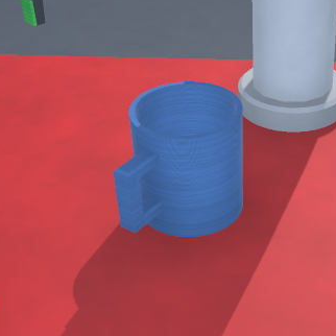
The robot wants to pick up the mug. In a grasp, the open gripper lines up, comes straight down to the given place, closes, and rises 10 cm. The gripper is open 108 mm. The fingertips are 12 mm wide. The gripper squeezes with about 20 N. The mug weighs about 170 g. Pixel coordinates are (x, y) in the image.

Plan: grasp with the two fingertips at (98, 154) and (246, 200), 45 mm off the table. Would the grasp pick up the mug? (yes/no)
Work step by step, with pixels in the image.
Way in: clear.
The fingers overlap it by 30 mm from their tips.
Width at the pads: 38 mm
Once gripped, the pads press on it head-on.
Weight: about 170 g
Center of mass: (183, 169), 26 mm horizontally from the middle of where it's gripped
The pads can hold that.
Answer: yes
